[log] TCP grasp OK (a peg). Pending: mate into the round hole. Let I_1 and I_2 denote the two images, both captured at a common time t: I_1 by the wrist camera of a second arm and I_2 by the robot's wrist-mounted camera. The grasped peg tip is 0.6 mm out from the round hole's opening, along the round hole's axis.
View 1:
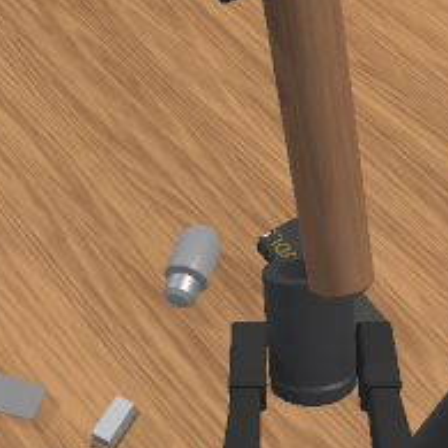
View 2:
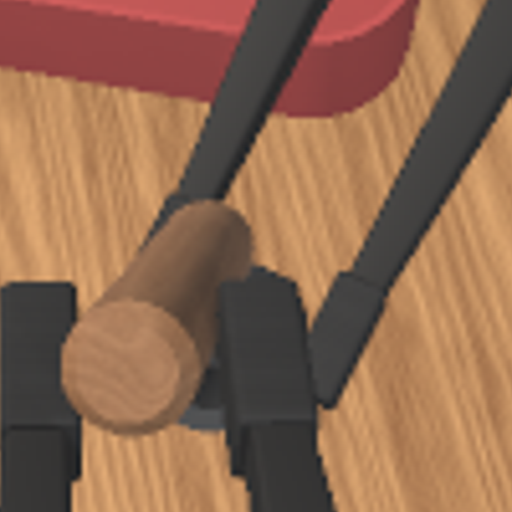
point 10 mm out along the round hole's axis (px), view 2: [189, 380]
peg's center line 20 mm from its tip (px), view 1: [327, 180]
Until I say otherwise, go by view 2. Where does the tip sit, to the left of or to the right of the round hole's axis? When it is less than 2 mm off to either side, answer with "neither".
neither
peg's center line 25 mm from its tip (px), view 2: [187, 278]
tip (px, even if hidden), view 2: [208, 245]
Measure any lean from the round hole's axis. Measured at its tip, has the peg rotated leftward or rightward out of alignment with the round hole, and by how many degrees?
Leftward, 7°
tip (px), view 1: [342, 289]
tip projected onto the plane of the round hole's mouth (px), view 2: [209, 245]
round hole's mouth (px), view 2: [206, 363]
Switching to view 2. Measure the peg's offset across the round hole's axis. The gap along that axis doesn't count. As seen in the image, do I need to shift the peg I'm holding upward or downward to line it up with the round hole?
downward
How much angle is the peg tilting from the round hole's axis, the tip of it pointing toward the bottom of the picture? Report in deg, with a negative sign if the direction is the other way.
0
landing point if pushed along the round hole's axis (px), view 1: [342, 293]
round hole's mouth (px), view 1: [307, 268]
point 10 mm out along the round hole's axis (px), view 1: [305, 218]
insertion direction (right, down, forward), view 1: [0.07, 0.91, 0.40]
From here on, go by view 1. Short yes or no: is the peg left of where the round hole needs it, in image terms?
No
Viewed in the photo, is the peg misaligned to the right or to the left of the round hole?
Right
